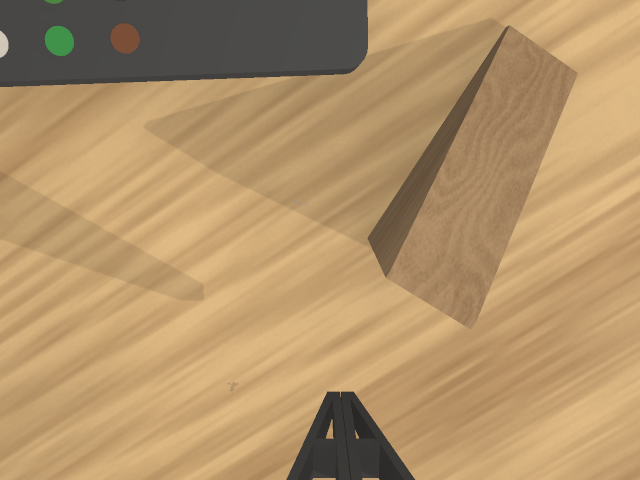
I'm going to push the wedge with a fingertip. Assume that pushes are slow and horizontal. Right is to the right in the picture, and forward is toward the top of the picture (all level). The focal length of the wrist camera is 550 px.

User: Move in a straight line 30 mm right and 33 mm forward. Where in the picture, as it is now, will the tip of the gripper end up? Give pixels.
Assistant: [462, 276]

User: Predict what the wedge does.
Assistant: It slides, and turns counterclockwise by about 10° (seen from above).
